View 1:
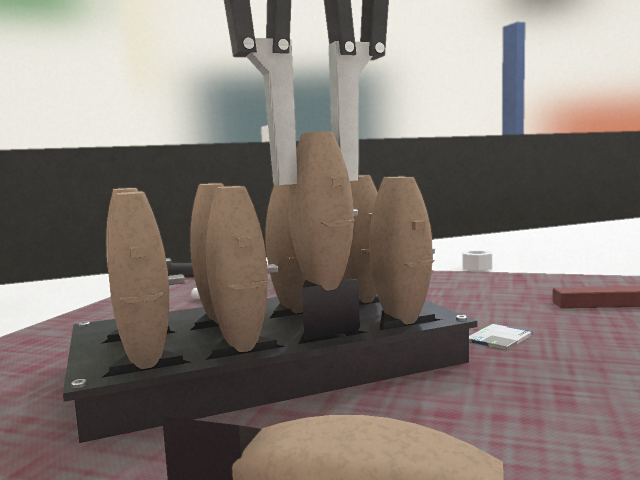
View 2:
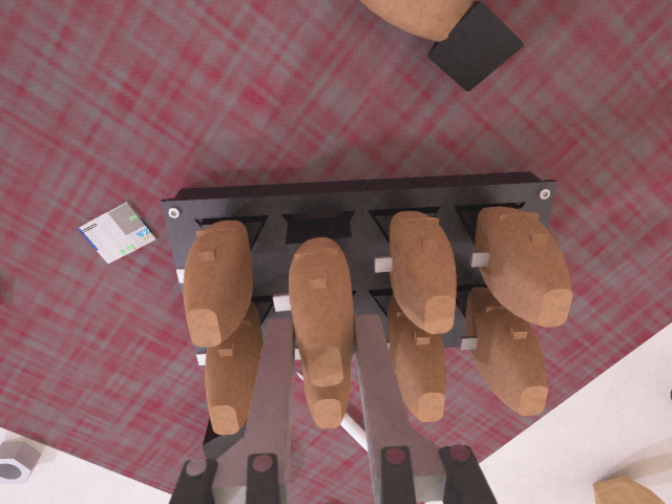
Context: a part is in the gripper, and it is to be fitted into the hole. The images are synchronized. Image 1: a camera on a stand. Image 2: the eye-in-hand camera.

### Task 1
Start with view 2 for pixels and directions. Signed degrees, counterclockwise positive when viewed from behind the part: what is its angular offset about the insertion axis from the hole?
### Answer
+4.0
